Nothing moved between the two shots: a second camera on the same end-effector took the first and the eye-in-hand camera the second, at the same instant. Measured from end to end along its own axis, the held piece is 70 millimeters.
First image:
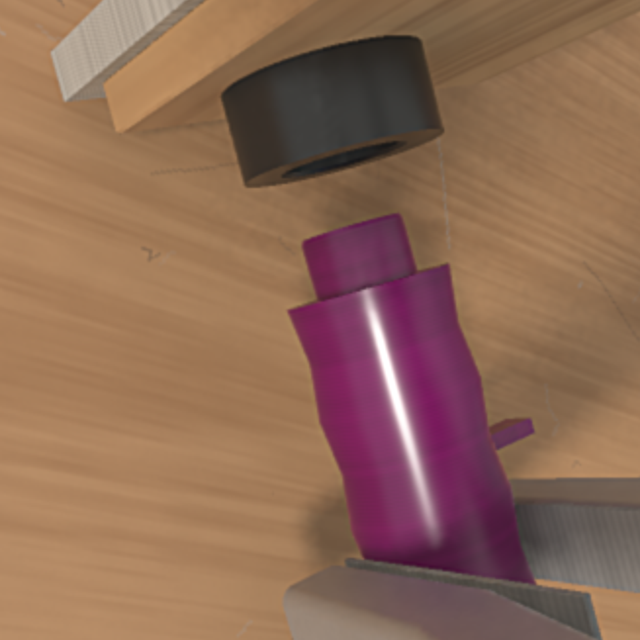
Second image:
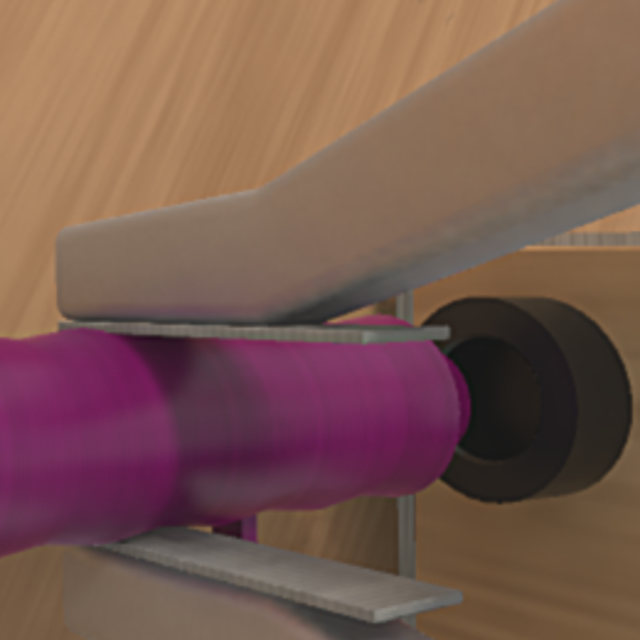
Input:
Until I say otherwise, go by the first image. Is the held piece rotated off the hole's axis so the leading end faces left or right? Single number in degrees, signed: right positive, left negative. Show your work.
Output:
Leading end at x=350, y=227
30 mm back along its center line: x=419, y=467
If it were straight, that would be at x=413, y=469
The difference has a component of 6.0 px right
At about 8.3 px/mm, that's 6.0 / 8.3 = 0.7 mm
Its rear end leans asin(0.7 / 30) = 1° that way, so its leading end points left
Answer: -1
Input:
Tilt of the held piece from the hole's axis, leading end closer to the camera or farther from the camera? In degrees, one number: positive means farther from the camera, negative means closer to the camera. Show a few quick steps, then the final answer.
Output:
Leading end at x=350, y=227
30 mm back along its center line: x=419, y=467
If it were straight, that would be at x=413, y=469
The difference has a component of 0.2 px farther from the camera
At about 1.71 px/mm, that's 0.2 / 1.71 = 0.1 mm
Its rear end leans asin(0.1 / 30) = 0° that way
Answer: 0
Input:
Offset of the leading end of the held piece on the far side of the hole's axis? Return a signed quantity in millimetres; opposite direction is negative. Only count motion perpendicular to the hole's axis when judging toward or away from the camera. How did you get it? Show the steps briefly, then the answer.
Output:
The first image: leading end at x=350, y=227, hole at x=343, y=159
The second image: leading end at x=425, y=400, hole at x=482, y=398
Let g be the gap along the axis, d the offset away from the first image's camera, and s the offset to the right in the first image
s ≈ -1.2 mm
In the first image it looks 7.7 mm out along the axis: 0.99 g + 0.11 d = 7.7
In the second image it looks 6.2 mm out along the axis: 0.6 g + 0.7 d - 0.39 s = 6.2
Solving: g = 7.6 mm, d = 1.7 mm
Answer: 1.7
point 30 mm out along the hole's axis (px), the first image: x=407, y=408
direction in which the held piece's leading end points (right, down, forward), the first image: [-0.28, -0.96, -0.08]
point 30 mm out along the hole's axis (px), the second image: x=298, y=411
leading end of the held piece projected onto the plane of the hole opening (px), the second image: x=468, y=397
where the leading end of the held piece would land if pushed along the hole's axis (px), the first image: x=334, y=163
